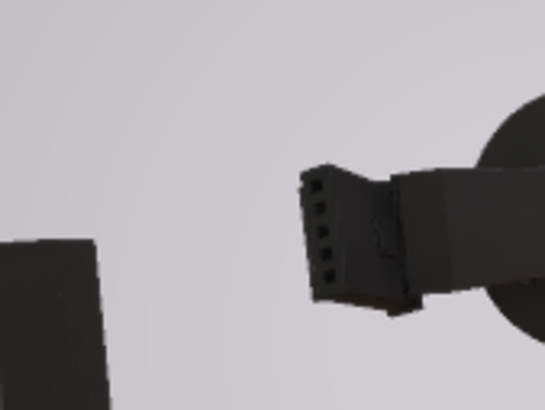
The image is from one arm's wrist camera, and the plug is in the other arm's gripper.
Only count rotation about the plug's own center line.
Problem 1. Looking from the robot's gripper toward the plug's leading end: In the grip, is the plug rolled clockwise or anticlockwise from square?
clockwise
